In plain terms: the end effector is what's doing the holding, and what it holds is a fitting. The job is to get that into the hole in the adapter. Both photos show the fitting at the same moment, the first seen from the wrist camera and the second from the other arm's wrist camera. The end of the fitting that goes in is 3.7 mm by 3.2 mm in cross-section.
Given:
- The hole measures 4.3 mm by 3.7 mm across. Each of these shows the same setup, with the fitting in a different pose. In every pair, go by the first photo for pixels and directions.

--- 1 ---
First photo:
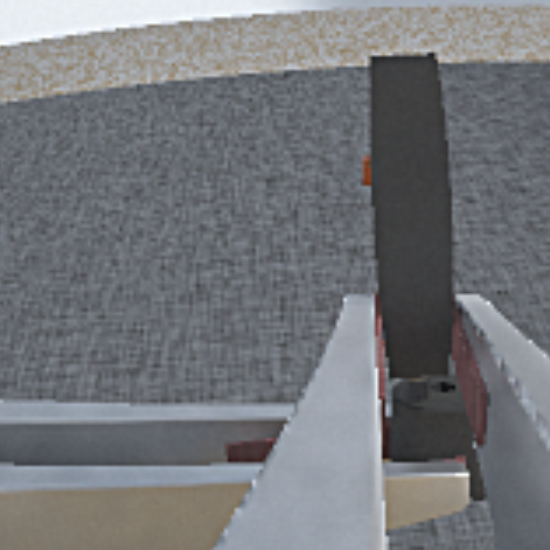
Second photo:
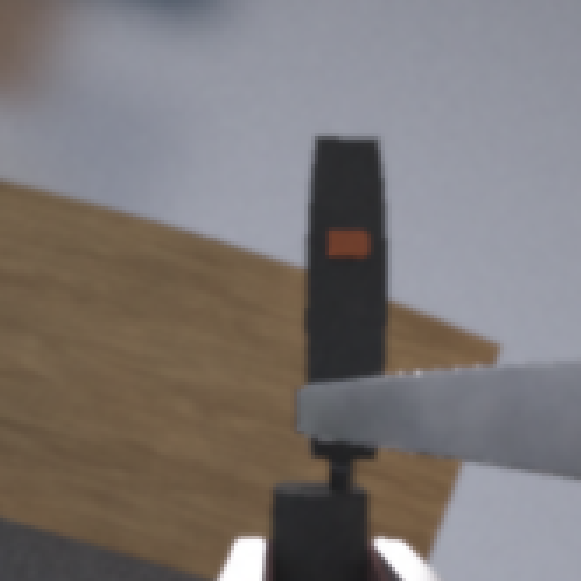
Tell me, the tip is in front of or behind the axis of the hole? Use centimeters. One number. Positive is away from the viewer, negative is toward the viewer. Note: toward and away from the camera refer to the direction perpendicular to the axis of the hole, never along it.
-0.41

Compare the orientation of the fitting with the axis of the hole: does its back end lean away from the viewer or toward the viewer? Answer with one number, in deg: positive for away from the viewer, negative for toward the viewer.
-0.5

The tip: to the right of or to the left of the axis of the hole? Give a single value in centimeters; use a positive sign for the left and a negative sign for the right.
0.38

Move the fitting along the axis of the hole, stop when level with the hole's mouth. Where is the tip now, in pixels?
(418, 397)

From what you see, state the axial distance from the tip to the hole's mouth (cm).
0.02 cm

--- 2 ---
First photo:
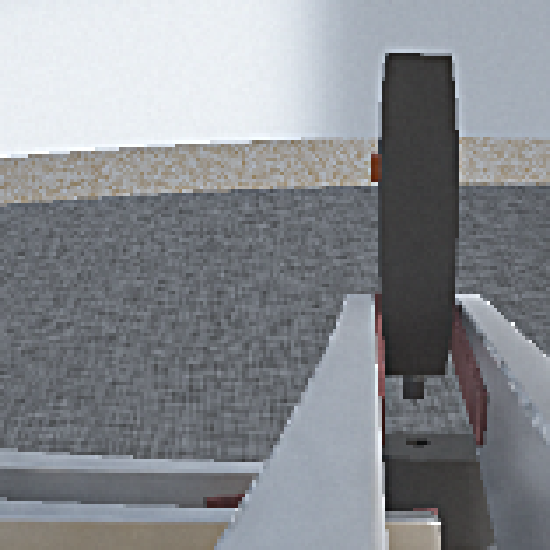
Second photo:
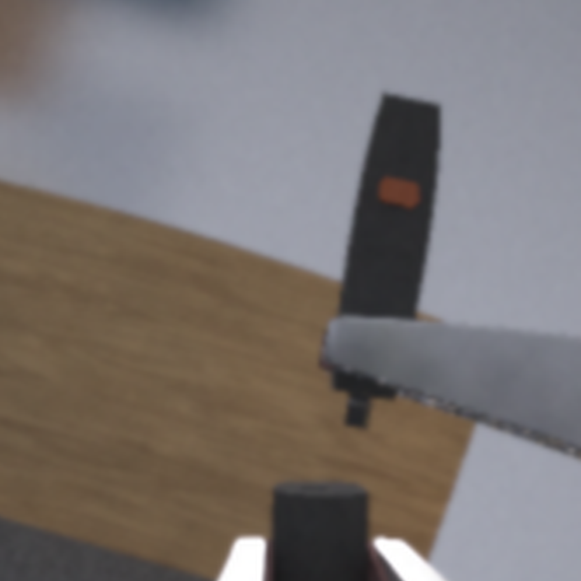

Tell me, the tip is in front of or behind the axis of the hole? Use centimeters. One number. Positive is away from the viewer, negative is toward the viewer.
-0.60

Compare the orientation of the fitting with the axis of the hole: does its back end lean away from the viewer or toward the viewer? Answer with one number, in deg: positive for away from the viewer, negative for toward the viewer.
-9.2

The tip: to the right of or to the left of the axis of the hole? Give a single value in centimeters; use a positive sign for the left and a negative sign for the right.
0.08

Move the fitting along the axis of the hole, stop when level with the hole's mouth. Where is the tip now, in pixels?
(412, 454)

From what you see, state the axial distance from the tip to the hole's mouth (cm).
0.93 cm

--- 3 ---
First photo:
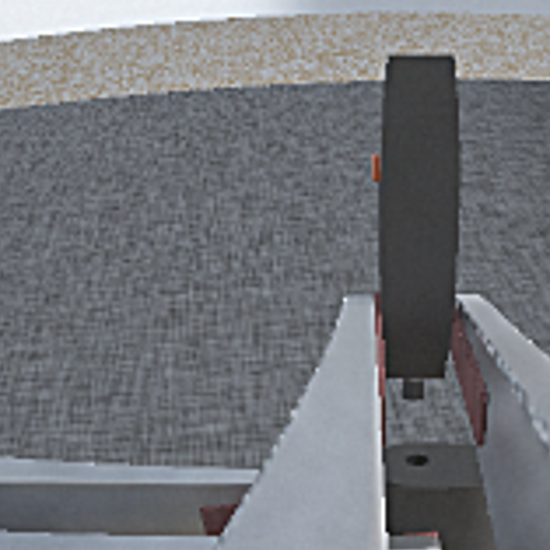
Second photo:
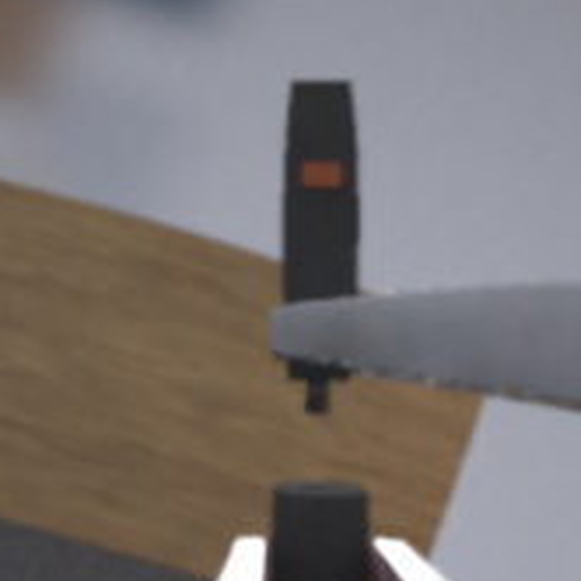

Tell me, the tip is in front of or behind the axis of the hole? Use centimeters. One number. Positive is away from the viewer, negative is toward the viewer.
-0.05

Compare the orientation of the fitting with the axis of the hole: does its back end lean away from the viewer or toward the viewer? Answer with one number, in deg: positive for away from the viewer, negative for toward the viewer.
-0.6

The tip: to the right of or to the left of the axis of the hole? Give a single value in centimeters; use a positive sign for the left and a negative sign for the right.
0.10

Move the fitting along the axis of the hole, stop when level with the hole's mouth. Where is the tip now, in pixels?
(411, 461)

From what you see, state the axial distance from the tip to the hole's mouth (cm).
1.12 cm

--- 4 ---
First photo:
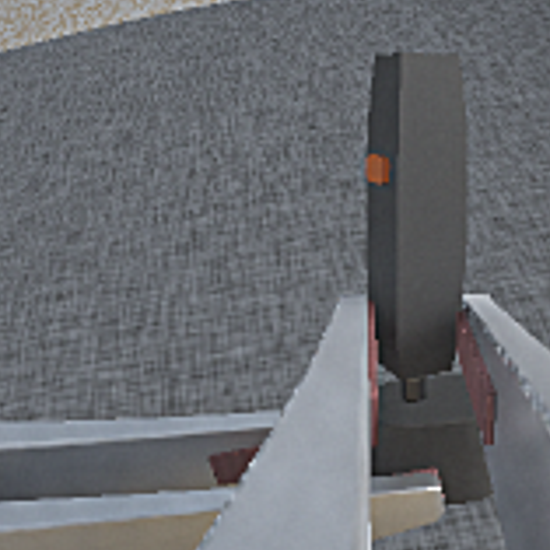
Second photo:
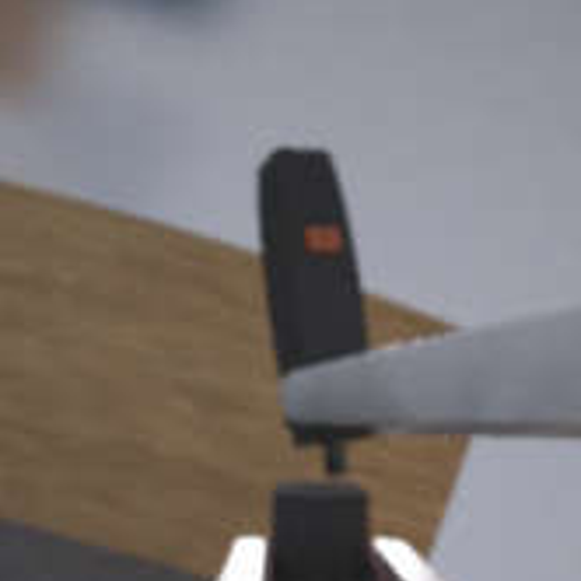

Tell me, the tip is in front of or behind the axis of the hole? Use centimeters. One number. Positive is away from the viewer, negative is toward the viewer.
-0.35

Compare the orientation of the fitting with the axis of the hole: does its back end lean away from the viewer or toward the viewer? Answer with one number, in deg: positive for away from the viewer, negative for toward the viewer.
7.9

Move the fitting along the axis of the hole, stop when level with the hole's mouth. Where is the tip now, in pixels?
(413, 408)

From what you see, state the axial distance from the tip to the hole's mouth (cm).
0.21 cm
